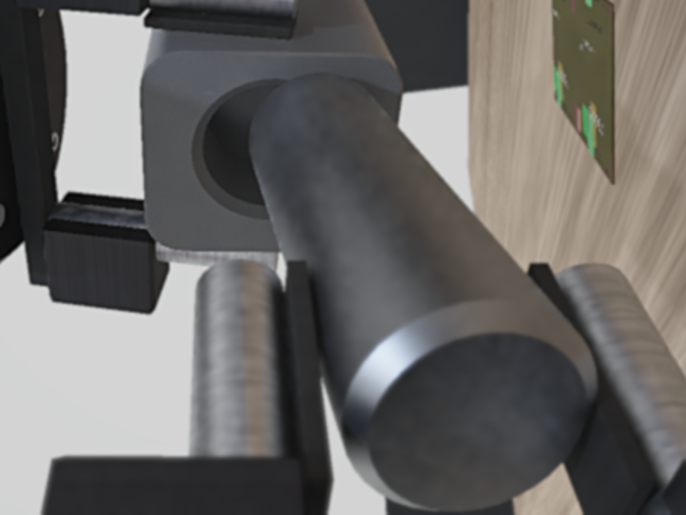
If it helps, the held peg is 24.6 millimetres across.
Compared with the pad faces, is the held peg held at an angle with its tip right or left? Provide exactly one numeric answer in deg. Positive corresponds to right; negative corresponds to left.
-5
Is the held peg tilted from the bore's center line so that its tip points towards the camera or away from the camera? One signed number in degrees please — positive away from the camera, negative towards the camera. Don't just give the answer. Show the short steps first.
Tip at (314, 135)
50 mm back along its center line: (394, 277)
If it were straight, that would be at (355, 323)
The difference has a component of 36.3 px towards the camera
At about 6.12 px/mm, that's 36.3 / 6.12 = 5.9 mm
Its back end leans asin(5.9 / 50) = 7° that way, so its tip points away from the camera
=> 7
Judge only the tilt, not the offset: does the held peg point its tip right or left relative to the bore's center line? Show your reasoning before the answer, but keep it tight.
Tip at (314, 135)
50 mm back along its center line: (394, 277)
If it were straight, that would be at (355, 323)
The difference has a component of 44.5 px right
At about 8.1 px/mm, that's 44.5 / 8.1 = 5.5 mm
Its back end leans asin(5.5 / 50) = 6° that way, so its tip points left
=> Left
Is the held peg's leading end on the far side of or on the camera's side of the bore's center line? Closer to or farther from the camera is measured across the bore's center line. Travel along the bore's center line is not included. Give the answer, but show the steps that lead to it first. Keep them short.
Tip at (314, 135), bore at (272, 153)
Gap along the axis ≈ 2.7 mm
Pushed straight in, it lands at (313, 128)
Its miss has a component of 18.1 px towards the camera
Scale that way ≈ 4.68 px/mm
Offset = 18.1 / 4.68 = 3.9 mm
=> Camera's side
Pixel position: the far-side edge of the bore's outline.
(282, 210)
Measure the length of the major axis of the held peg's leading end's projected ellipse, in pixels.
114
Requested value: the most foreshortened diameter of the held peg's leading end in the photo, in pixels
103
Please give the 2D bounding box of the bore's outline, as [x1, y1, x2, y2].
[202, 89, 342, 211]
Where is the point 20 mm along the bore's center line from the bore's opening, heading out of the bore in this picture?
(279, 212)
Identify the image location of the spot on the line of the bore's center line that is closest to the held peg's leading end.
(273, 160)
